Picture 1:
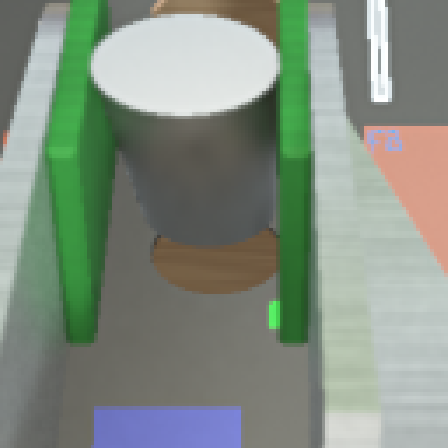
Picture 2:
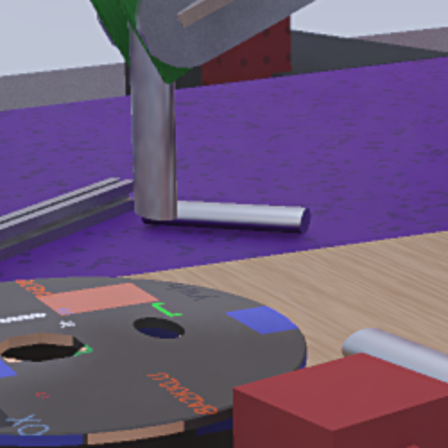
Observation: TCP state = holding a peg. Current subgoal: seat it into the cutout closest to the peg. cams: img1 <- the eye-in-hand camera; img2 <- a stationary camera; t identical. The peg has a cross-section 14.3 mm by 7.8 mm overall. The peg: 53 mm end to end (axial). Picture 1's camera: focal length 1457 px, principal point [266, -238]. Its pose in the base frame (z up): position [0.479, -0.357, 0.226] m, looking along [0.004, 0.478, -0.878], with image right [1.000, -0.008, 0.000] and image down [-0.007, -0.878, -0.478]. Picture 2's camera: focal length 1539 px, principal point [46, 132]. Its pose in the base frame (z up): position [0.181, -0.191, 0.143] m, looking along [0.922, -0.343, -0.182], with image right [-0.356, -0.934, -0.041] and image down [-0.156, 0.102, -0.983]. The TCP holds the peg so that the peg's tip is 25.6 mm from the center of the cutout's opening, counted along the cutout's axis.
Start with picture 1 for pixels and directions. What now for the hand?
It's lined up and straight, so guide it straight in.
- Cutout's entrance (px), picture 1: [217, 252]
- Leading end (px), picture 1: [209, 208]
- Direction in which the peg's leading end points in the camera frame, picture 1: [0.00, 0.48, 0.88]
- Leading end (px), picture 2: [155, 213]
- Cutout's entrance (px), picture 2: [158, 327]
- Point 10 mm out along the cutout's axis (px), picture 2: [157, 283]
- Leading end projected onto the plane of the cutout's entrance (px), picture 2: [159, 328]
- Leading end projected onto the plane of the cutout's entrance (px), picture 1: [216, 252]

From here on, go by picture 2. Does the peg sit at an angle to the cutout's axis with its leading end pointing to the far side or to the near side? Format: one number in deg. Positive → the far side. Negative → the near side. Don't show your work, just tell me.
0

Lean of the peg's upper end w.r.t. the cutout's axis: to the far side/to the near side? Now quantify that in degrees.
0°
